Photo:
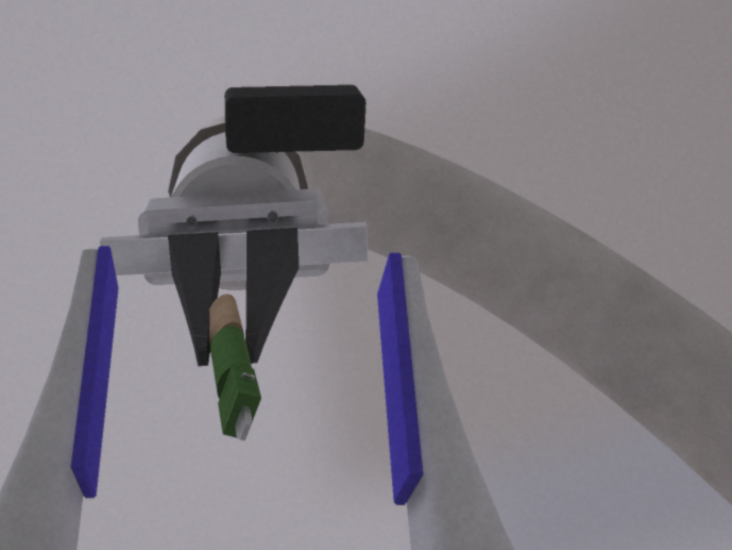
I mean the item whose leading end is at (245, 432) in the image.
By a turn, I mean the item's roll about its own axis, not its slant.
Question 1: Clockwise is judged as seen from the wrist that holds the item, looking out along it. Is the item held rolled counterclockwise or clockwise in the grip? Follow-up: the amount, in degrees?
counterclockwise, 23°
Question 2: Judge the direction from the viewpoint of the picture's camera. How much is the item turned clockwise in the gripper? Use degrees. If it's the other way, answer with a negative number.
23
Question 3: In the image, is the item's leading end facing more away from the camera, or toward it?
toward
